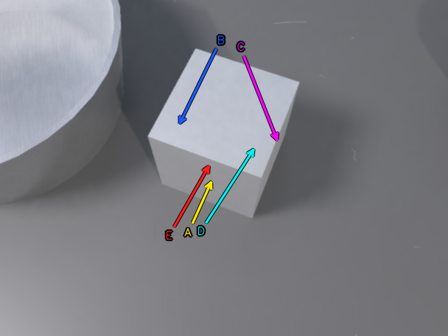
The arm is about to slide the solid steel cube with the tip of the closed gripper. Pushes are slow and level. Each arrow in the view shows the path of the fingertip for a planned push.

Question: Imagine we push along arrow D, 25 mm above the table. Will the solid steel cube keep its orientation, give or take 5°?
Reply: No.
